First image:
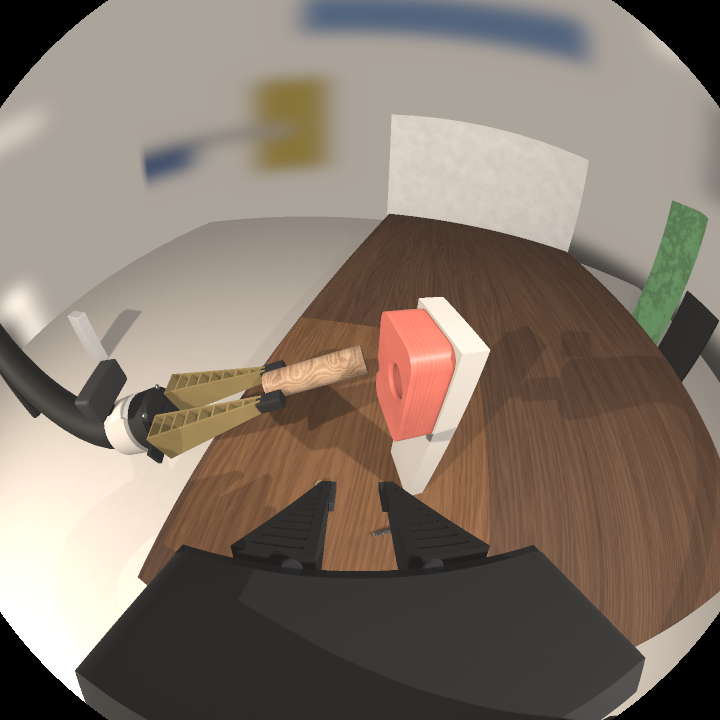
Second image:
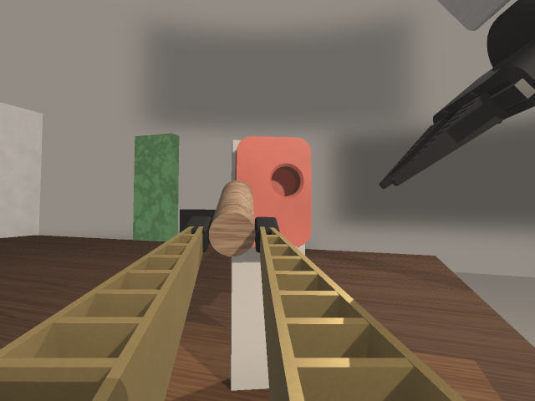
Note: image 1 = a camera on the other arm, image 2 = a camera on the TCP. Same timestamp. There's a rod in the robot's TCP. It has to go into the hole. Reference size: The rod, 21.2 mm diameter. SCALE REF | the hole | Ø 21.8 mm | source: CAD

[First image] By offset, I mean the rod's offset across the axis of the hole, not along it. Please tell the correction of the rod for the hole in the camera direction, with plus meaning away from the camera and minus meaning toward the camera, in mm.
-33.2 mm
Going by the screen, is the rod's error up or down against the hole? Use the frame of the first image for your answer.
The error is up on the screen.
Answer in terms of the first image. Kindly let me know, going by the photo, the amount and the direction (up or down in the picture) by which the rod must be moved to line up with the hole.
Down, 17.4 mm
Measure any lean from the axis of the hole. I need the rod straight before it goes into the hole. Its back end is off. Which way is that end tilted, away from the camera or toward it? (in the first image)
Away from the camera.
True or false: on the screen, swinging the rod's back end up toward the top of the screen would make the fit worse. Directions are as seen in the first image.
False
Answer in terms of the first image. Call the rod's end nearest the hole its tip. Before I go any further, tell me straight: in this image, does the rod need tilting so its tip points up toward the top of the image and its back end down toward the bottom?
No
